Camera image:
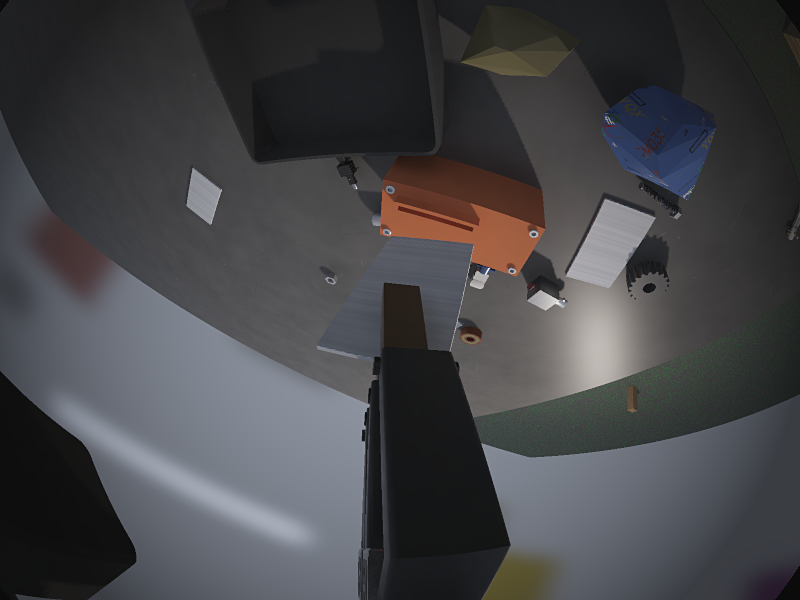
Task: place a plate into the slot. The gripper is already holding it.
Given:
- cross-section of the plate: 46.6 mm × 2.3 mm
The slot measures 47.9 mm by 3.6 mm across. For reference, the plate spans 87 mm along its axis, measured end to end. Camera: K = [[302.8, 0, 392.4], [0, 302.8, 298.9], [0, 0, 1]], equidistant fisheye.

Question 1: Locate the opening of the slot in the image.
x=435, y=218
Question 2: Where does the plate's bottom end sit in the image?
x=431, y=240
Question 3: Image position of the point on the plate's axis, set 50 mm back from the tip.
x=406, y=295
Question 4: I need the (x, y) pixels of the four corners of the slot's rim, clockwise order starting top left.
x=397, y=205, x=473, y=227, x=472, y=231, x=397, y=210
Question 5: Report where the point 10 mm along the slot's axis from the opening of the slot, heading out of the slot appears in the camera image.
x=431, y=228
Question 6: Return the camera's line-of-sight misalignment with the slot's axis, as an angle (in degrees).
41°
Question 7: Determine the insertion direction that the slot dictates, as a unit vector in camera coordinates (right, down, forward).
[0.31, -0.79, 0.53]
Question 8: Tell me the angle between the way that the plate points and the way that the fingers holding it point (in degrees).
19°
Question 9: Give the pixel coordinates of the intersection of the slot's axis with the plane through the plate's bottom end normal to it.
x=426, y=242
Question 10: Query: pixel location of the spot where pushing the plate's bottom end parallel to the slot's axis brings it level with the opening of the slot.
x=439, y=216
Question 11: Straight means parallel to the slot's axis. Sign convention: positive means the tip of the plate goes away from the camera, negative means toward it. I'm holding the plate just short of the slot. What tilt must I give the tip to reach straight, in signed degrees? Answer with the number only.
-15
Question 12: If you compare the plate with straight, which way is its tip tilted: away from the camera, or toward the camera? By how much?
Away from the camera, 15 degrees
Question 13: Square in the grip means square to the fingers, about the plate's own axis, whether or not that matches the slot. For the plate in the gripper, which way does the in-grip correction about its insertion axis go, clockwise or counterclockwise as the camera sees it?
clockwise
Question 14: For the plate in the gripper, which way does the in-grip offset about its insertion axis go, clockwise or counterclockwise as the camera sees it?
counterclockwise
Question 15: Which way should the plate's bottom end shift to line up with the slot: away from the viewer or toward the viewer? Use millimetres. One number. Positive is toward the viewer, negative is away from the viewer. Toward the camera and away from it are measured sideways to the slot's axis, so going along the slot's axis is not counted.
-2.5
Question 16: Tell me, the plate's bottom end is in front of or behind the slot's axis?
In front
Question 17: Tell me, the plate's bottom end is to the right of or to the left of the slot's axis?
Right
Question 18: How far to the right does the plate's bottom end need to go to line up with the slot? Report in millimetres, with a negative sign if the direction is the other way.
-2.3
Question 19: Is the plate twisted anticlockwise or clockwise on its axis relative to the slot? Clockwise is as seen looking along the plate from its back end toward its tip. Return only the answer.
Anticlockwise
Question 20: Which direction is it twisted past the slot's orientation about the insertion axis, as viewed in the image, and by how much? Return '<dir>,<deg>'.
counterclockwise,14
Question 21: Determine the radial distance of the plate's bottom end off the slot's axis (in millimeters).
3.4 mm
